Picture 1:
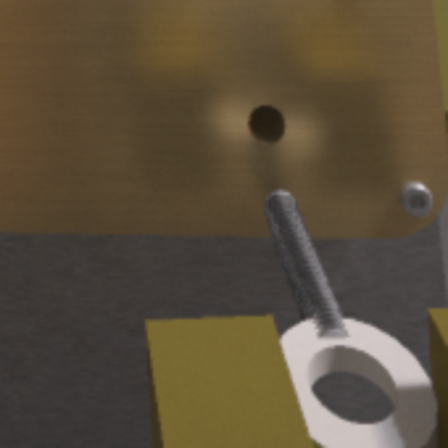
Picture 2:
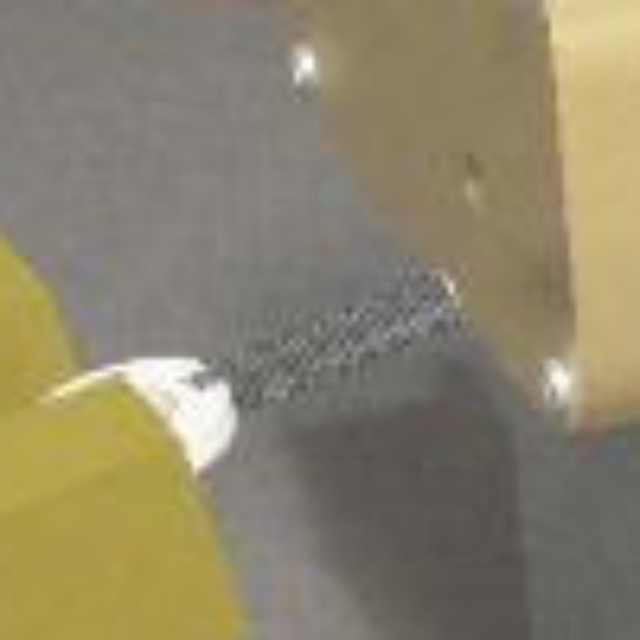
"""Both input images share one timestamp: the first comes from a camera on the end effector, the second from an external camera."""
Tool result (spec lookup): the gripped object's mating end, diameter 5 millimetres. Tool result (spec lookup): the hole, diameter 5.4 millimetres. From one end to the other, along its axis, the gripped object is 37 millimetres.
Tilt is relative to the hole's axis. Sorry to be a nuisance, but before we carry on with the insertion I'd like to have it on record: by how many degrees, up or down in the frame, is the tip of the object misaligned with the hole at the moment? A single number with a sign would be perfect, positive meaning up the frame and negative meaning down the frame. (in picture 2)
+11°
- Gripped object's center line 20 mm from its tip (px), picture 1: (325, 327)
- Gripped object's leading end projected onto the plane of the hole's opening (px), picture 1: (276, 195)
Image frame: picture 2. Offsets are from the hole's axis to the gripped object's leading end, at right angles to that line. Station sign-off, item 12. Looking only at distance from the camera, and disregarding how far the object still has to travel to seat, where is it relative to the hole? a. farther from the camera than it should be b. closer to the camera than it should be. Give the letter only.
a
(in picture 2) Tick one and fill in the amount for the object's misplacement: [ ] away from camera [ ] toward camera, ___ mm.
Away from camera, 3.6 mm
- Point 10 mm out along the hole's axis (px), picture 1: (278, 157)
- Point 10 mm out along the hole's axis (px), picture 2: (356, 204)
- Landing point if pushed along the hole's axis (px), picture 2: (486, 289)
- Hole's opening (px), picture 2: (474, 182)
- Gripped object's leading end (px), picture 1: (279, 206)
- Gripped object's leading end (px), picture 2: (450, 296)
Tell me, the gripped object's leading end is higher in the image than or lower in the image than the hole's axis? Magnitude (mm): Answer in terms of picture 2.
8.8 mm lower
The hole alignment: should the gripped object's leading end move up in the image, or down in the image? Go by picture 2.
Up
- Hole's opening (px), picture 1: (266, 124)
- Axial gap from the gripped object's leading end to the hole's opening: 3.1 mm
